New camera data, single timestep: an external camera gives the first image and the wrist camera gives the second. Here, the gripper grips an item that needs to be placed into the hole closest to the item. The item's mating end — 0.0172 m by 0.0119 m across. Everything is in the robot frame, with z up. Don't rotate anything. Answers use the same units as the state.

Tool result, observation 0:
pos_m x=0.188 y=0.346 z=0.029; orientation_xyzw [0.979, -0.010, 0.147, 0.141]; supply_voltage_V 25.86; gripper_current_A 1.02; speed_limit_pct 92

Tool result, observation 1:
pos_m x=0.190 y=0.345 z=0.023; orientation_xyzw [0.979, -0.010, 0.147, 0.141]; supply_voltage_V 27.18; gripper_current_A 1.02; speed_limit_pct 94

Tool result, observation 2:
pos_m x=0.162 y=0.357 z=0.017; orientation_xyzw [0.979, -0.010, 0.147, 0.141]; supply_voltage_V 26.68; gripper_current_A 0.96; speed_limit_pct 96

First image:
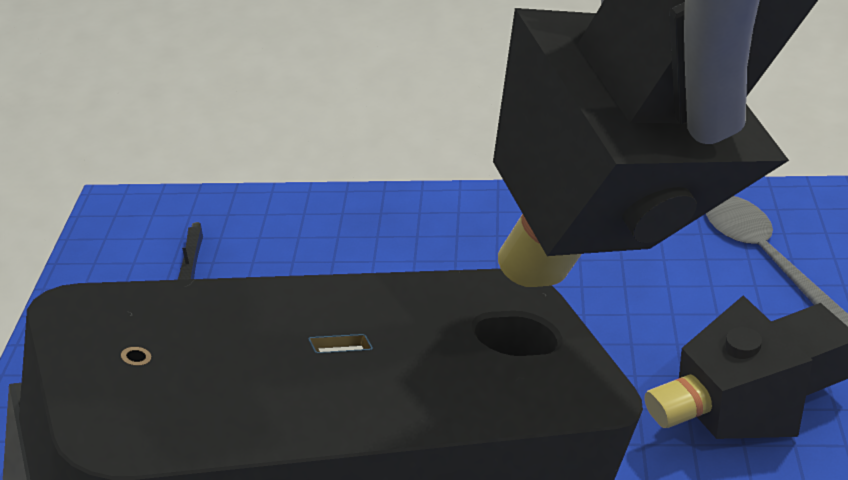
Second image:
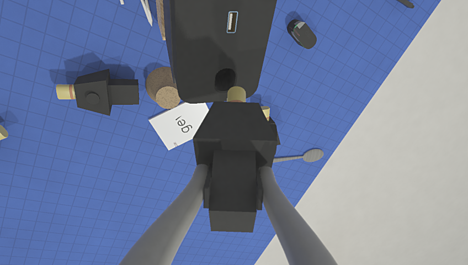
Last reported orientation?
[0.979, -0.010, 0.147, 0.141]
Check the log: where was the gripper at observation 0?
x=0.188 y=0.346 z=0.029
